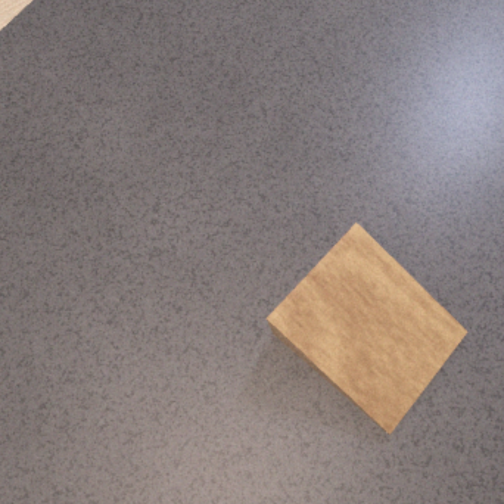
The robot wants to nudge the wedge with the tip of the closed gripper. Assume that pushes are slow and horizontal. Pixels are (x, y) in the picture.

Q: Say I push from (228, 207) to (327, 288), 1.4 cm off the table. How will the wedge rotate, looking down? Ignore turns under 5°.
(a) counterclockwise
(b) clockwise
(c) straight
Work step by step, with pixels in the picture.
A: In the picture, it goes mostly right.
The center of mass is at (356, 316). Projected to the push's height, it's at (357, 311).
The push's line passes through the center of mass.
Pushing right, through the center of mass, slides it with almost no turn.
Answer: c
